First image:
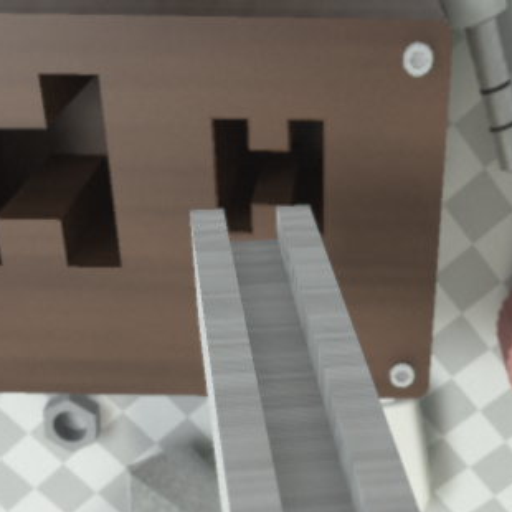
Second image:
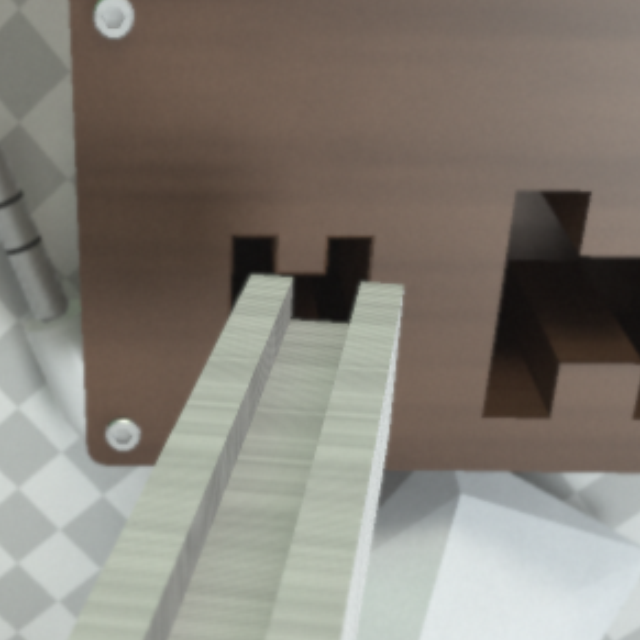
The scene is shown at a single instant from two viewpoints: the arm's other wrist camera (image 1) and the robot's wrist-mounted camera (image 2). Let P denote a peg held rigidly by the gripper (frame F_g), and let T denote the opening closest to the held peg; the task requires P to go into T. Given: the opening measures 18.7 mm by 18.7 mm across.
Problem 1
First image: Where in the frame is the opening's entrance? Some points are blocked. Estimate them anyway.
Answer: (270, 178)

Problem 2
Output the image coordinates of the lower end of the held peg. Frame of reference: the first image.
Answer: (252, 264)

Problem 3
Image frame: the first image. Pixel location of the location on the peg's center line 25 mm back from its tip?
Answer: (268, 338)

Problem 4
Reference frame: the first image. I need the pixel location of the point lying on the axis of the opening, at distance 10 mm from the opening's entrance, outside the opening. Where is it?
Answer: (266, 195)

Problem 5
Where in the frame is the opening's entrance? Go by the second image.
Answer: (298, 306)

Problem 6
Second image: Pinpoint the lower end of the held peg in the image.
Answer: (322, 354)

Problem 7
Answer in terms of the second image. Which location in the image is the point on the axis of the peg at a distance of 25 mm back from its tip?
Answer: (299, 430)

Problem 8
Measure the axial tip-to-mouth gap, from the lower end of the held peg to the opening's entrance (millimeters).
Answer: 29.1 mm

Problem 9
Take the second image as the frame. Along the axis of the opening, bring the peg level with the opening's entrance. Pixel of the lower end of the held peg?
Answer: (308, 271)

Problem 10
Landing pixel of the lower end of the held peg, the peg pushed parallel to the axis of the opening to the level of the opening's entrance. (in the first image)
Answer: (264, 207)

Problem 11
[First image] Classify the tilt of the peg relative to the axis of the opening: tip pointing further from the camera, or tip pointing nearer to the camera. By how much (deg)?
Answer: Nearer, 1°

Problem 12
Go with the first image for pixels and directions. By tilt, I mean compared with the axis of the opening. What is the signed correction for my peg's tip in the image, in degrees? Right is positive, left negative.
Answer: 10°

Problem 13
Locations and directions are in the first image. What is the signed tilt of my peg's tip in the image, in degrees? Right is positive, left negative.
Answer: -10°

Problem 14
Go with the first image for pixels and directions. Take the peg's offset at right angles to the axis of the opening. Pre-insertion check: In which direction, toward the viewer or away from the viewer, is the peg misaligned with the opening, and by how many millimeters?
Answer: Away from the viewer, 5.0 mm

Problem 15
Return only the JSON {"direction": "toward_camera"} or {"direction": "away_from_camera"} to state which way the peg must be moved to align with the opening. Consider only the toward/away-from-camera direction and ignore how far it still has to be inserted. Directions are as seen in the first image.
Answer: {"direction": "toward_camera"}
